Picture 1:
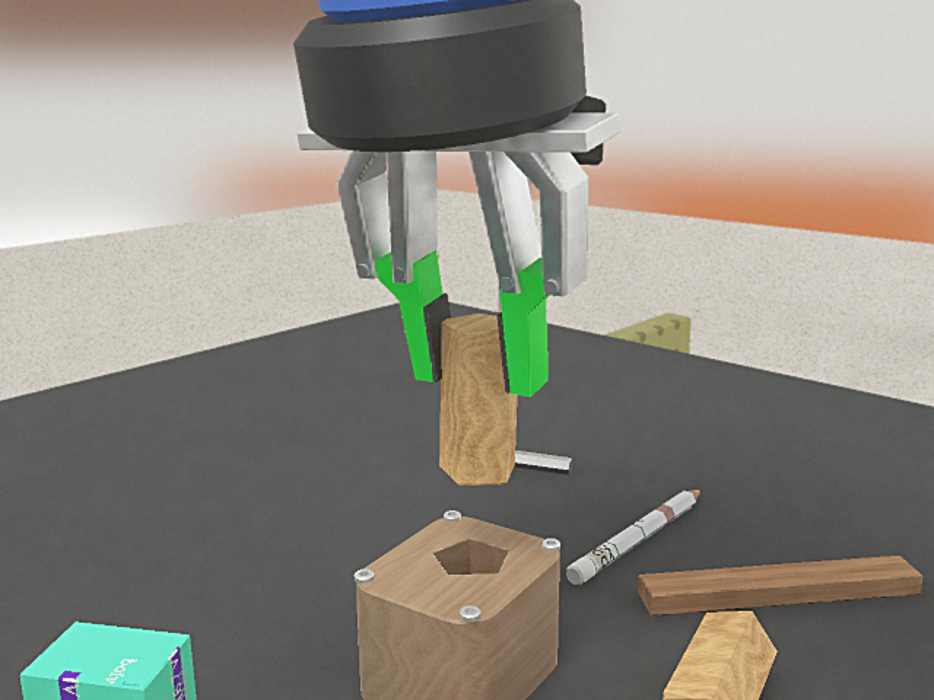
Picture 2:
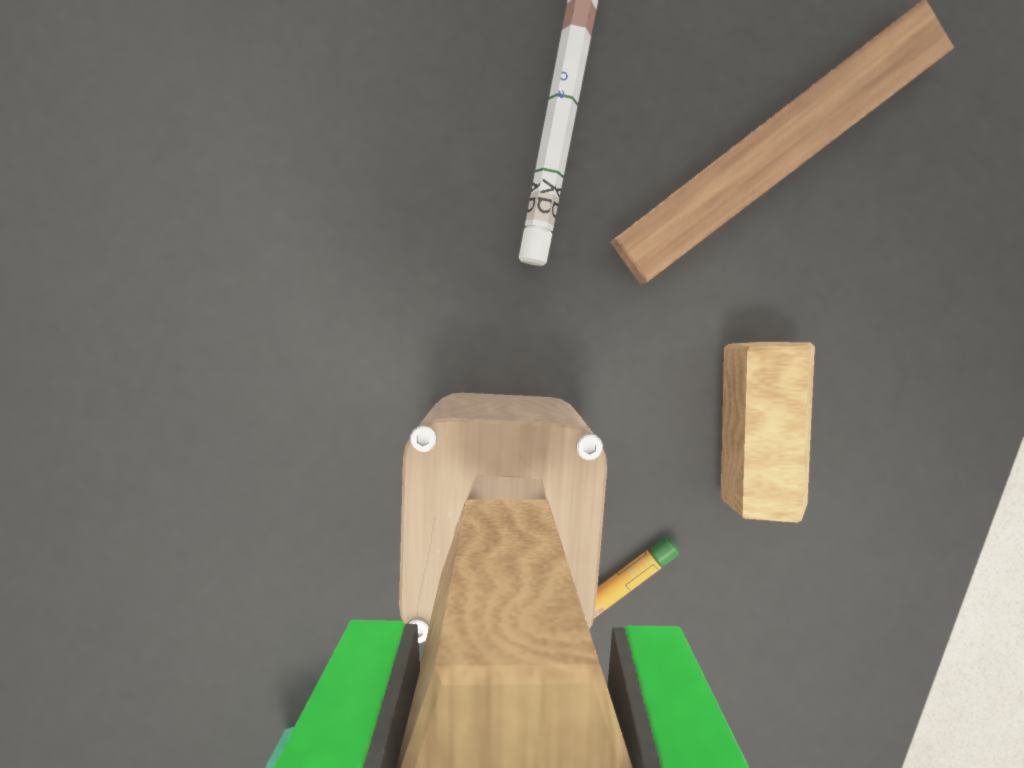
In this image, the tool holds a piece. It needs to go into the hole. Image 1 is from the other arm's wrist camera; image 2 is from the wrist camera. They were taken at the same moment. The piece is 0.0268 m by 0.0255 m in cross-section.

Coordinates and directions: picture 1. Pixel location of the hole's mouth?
x=471, y=557
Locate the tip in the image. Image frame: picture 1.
x=478, y=473
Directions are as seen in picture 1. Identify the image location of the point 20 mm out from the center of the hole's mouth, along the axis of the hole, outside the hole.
x=471, y=505
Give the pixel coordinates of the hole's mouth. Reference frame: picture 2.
x=506, y=519
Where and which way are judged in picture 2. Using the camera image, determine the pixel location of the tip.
x=506, y=551
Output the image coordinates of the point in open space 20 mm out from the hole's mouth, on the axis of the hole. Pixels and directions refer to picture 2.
x=506, y=553
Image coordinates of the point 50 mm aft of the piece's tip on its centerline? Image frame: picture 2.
x=515, y=741
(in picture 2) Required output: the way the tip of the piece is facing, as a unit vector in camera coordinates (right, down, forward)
[-0.03, -0.10, 0.99]
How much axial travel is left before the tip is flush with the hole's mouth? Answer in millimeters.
30.0 mm
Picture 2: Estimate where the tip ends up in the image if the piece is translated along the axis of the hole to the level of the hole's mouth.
x=505, y=499
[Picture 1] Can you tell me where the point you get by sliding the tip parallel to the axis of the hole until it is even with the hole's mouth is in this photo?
x=478, y=550
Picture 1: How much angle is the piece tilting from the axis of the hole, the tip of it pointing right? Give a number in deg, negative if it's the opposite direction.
-1.7
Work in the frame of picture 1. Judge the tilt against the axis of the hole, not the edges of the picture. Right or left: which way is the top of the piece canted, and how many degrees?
Right, 1.7 degrees
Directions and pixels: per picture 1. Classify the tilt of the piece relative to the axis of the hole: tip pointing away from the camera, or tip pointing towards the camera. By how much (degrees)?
towards, 1.3°
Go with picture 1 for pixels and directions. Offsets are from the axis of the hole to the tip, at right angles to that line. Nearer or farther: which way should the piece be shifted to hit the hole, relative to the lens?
Nearer
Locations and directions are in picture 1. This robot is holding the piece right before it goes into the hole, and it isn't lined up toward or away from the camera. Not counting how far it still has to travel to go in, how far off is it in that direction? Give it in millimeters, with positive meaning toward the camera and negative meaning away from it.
-4.8 mm
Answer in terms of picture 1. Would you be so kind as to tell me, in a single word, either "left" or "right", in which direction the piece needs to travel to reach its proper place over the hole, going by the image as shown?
left
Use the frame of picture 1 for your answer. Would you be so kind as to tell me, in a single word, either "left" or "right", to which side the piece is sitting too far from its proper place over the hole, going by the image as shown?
right
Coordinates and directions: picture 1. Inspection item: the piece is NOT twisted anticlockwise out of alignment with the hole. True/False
False
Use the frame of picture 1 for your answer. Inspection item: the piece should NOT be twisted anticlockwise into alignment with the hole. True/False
True
